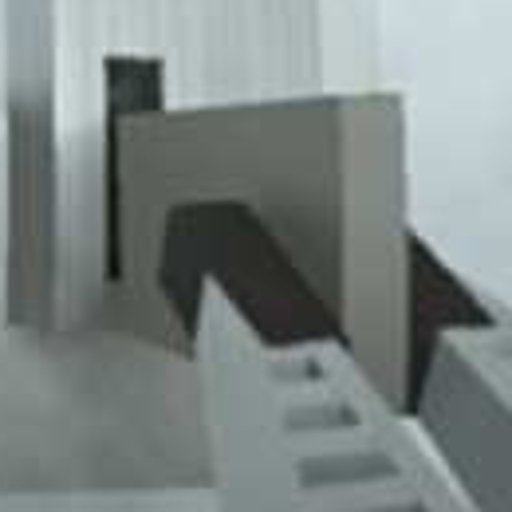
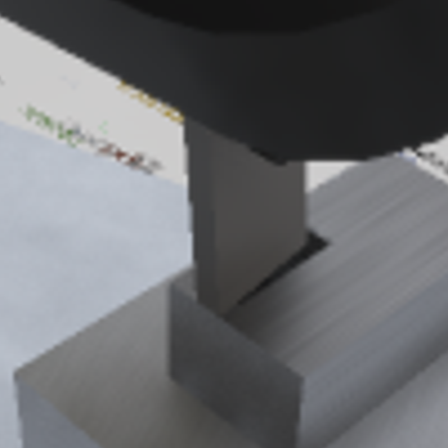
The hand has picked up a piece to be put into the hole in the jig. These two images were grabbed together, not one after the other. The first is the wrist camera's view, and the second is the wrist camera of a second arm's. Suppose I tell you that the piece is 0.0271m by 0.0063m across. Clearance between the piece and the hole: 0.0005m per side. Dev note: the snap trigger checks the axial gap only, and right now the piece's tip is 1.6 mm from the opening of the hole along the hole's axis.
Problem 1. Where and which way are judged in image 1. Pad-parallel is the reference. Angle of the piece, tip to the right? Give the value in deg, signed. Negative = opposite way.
0

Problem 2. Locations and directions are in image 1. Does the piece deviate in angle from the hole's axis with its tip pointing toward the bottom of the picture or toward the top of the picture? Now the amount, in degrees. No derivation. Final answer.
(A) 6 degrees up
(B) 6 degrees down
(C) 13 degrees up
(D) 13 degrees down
A

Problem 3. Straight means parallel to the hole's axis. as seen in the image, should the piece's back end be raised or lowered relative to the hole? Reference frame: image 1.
it should be raised.
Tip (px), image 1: (143, 223)
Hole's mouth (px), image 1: (136, 169)
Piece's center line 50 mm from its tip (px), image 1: (317, 249)
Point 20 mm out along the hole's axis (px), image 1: (190, 152)
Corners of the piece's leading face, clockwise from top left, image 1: (116, 115), (163, 114), (168, 329), (121, 332)
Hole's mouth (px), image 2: (273, 263)
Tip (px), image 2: (252, 273)
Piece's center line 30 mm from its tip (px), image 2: (249, 162)
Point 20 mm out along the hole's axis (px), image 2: (279, 187)
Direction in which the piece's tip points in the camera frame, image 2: [0.06, 0.73, 0.68]
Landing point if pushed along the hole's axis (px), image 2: (252, 278)
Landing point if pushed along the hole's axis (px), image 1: (139, 224)
